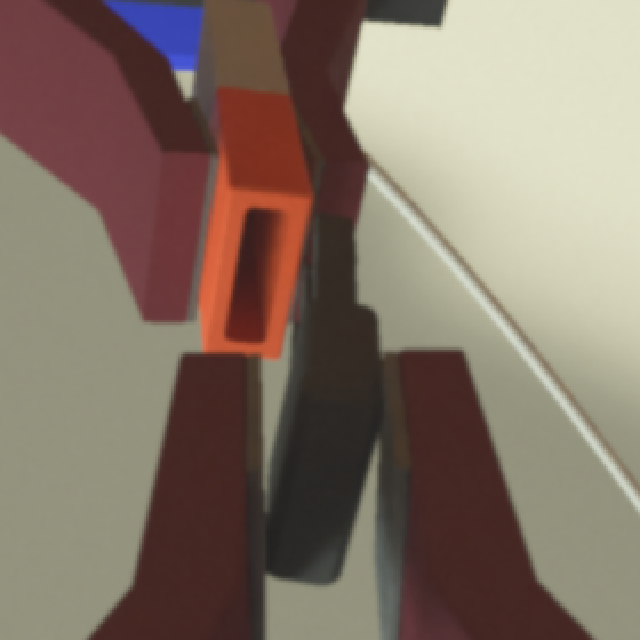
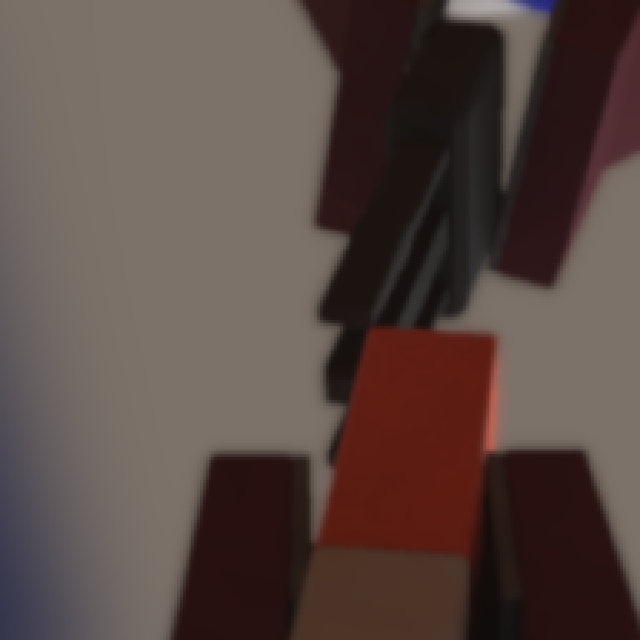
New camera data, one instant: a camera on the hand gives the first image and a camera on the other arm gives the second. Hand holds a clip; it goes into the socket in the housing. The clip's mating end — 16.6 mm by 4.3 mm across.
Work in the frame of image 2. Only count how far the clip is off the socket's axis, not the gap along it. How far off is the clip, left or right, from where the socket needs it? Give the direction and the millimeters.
7 mm left
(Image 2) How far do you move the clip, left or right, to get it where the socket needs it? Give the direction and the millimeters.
7 mm right
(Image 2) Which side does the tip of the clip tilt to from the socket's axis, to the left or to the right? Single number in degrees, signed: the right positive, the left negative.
-6
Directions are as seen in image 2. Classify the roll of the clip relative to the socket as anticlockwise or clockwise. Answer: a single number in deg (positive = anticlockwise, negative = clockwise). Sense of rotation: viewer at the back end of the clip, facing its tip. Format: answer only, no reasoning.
-1
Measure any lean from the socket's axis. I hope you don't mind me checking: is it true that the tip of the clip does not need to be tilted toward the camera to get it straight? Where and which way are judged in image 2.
No
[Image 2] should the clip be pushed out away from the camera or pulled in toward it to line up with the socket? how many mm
pushed out away from the camera, 2 mm
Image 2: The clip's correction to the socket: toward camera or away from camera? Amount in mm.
Away from camera, 2 mm.
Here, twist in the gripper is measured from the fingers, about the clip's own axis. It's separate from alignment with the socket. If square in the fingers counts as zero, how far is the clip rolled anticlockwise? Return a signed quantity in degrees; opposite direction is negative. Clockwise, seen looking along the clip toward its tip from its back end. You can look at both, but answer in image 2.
-11
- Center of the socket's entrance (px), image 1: (255, 278)
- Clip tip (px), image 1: (321, 277)
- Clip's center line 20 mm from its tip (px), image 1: (321, 362)
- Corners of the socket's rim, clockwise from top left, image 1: (245, 205), (291, 211), (265, 345), (222, 341)
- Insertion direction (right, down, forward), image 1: [-0.07, -0.65, 0.76]
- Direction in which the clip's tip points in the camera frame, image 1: [0.04, -0.58, 0.82]
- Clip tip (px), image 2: (348, 392)
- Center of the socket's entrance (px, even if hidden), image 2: (431, 456)
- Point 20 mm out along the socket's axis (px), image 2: (454, 326)
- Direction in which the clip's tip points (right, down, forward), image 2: [-0.25, 0.69, -0.68]
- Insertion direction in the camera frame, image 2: [-0.13, 0.65, -0.75]
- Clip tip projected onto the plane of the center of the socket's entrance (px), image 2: (342, 417)
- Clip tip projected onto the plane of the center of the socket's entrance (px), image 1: (318, 261)
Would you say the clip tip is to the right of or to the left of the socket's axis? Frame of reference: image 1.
Right
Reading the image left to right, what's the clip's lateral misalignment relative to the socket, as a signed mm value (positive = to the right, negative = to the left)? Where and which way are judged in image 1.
+7 mm
